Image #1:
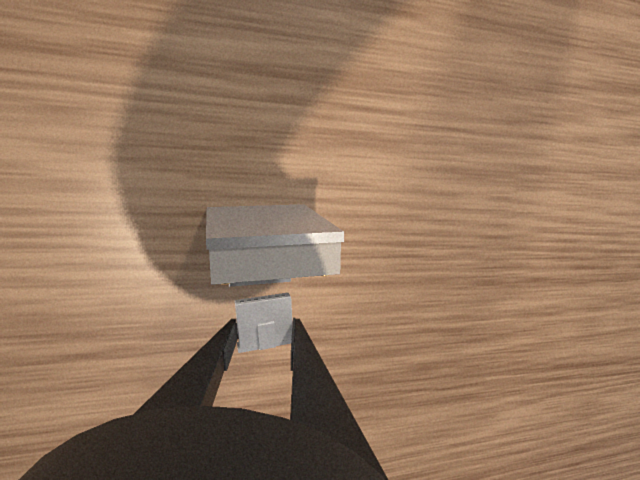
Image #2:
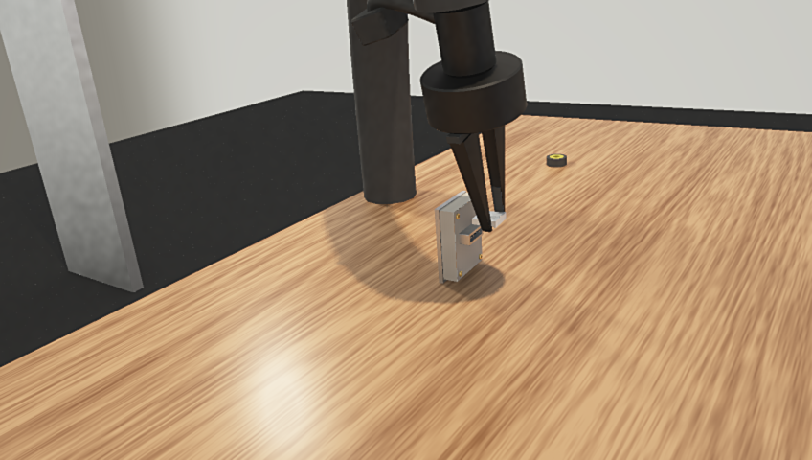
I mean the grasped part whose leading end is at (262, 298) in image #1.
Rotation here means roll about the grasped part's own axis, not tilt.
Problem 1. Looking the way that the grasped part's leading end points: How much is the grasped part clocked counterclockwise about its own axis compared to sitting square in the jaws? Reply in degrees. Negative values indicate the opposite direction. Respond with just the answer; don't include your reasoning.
-14
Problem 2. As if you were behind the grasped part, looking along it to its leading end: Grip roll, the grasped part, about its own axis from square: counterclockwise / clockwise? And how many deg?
Clockwise, 14°
